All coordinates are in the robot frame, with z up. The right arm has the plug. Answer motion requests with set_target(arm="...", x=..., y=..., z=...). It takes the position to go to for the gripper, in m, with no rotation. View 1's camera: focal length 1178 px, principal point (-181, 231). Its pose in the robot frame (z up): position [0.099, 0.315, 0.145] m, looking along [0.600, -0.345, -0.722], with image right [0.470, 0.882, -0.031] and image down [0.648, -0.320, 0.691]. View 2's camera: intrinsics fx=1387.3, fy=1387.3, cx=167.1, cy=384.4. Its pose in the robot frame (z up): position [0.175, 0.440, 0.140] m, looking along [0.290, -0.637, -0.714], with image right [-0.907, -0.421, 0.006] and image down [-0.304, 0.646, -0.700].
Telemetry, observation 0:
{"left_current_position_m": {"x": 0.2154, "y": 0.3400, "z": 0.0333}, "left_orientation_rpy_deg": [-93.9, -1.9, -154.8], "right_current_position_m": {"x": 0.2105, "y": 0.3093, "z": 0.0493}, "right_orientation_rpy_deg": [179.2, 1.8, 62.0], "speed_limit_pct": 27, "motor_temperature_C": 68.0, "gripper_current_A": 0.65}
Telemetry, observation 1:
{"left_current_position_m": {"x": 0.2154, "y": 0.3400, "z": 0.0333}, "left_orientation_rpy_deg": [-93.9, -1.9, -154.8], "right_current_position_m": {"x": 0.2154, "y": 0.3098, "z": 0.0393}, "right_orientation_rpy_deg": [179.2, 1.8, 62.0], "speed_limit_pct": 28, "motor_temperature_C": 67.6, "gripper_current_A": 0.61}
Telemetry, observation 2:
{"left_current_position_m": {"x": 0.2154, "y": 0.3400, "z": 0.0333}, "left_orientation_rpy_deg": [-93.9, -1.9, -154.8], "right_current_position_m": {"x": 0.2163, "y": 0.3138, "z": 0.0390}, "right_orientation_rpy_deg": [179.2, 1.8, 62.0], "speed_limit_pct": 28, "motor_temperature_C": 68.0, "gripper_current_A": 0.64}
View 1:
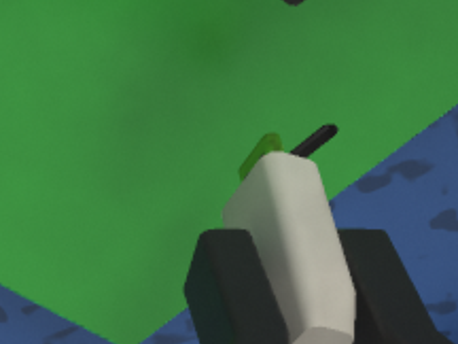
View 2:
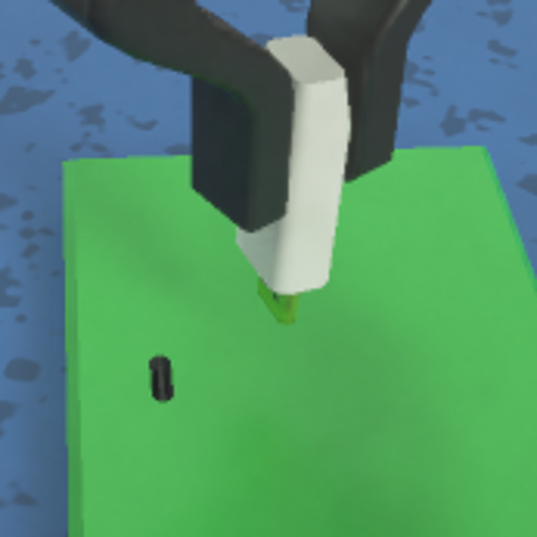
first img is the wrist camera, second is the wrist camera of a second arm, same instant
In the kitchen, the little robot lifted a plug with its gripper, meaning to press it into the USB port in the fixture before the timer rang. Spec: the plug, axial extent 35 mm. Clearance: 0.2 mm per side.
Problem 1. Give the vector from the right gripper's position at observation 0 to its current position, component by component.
{"x": 0.0058, "y": 0.0045, "z": -0.0103}
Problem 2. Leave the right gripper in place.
set_target(arm="right", x=0.2163, y=0.3138, z=0.0390)
